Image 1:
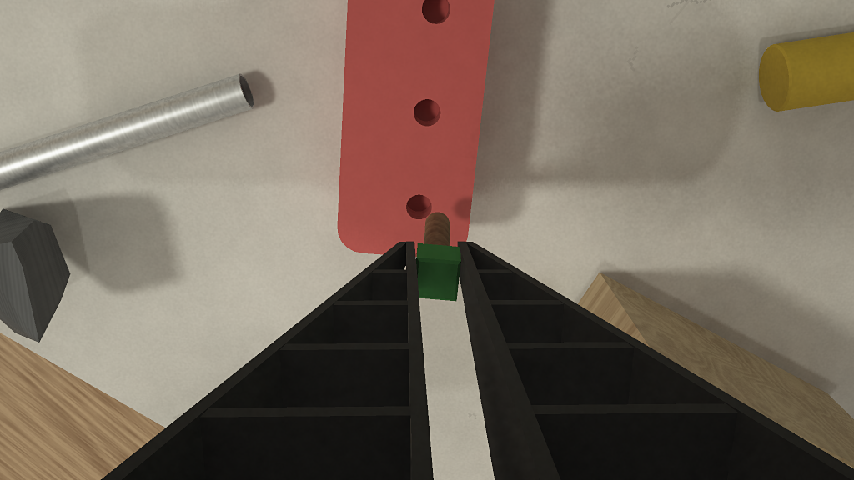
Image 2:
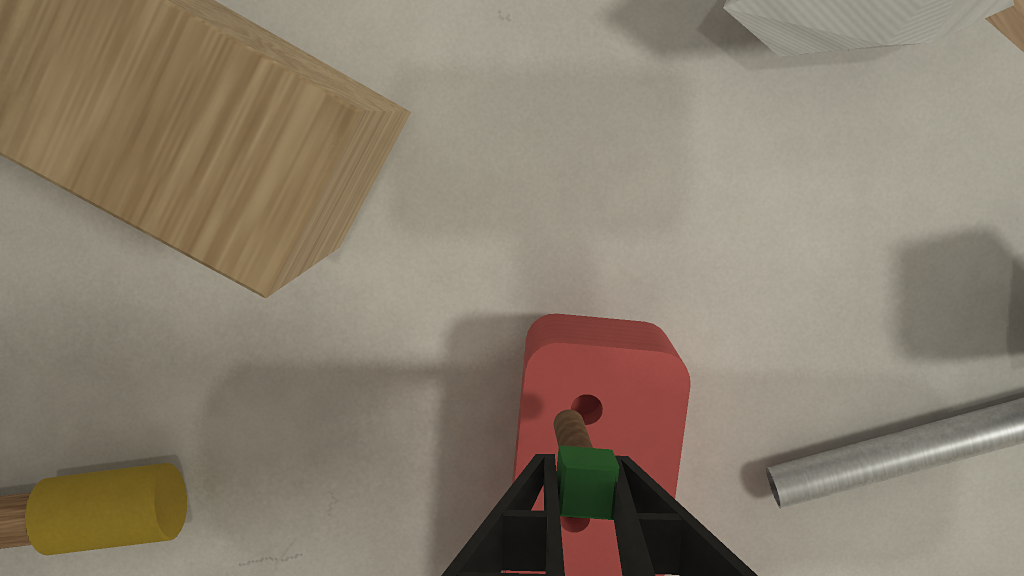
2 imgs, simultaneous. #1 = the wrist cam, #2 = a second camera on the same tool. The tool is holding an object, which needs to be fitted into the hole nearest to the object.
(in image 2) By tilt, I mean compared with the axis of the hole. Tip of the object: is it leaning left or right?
Left.
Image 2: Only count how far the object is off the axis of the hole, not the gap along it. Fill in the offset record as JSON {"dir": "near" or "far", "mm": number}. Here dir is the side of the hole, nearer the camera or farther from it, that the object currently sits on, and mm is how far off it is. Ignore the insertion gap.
{"dir": "near", "mm": 1.3}
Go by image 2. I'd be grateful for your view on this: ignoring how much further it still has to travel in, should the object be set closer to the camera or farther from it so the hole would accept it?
farther
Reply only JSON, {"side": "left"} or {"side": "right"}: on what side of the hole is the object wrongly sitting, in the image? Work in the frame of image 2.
{"side": "left"}
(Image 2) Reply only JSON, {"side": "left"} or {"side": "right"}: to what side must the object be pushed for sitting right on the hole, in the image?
{"side": "right"}
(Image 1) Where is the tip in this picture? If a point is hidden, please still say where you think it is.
(437, 223)
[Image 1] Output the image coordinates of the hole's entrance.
(419, 207)
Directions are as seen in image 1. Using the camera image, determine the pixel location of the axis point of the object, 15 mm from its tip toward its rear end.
(437, 250)
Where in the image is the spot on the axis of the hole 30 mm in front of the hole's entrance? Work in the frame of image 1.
(422, 255)
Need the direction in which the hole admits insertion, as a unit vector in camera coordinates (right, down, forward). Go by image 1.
[-0.03, -0.34, 0.94]
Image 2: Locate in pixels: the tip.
(568, 423)
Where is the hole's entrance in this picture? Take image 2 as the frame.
(586, 409)
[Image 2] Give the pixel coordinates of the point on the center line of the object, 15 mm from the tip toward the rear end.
(577, 455)
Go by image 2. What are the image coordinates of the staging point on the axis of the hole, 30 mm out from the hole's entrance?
(599, 477)
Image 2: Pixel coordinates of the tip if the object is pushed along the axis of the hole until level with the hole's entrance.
(566, 405)
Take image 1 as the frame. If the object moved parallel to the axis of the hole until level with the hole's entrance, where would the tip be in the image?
(435, 210)
